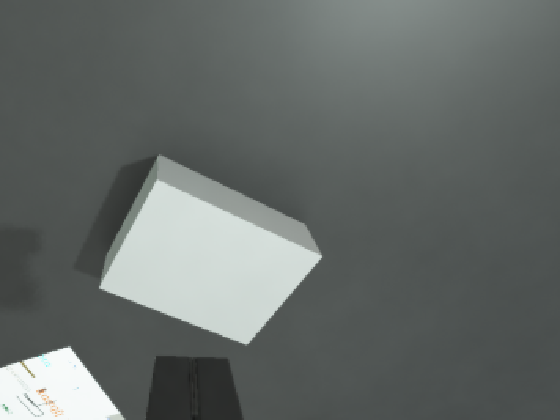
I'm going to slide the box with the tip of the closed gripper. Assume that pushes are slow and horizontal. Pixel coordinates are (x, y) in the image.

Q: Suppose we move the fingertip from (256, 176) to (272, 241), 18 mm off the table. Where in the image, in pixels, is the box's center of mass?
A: (205, 255)

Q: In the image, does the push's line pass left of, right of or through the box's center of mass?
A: Right of it

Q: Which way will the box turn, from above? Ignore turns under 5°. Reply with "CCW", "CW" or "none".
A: CW
